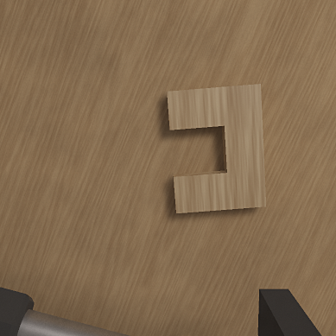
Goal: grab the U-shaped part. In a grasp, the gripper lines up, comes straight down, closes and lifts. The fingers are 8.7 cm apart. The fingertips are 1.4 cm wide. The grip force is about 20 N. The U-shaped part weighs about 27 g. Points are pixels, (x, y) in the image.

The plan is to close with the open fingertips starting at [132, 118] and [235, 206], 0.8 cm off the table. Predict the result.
A finger hits the U-shaped part on the way in.
